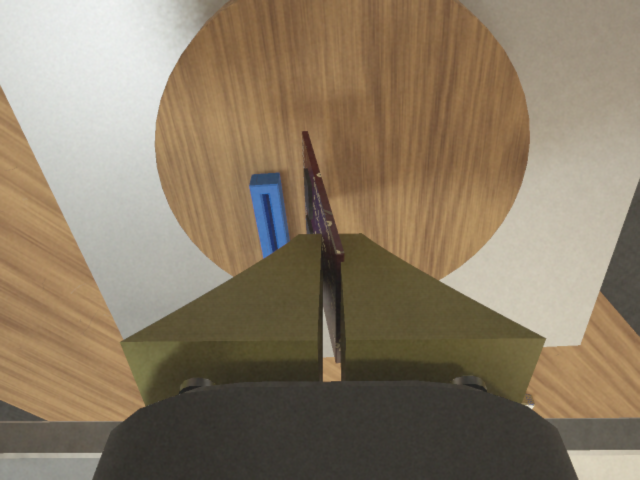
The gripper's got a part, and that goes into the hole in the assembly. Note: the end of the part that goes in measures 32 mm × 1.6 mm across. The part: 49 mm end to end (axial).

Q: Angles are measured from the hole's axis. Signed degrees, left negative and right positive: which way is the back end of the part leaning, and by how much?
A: +10°

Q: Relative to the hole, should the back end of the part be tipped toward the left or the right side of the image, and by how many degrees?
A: Toward the left side, 10 degrees

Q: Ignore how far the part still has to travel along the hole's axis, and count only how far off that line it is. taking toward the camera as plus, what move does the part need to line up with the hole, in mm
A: -25.5 mm

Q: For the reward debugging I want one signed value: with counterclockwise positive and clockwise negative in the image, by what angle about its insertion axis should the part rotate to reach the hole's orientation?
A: 3°

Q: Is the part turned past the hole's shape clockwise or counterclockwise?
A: clockwise

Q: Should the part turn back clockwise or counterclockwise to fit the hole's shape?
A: counterclockwise

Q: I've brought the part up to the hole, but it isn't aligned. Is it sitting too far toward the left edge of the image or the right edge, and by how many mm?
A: The right edge, 8.3 mm
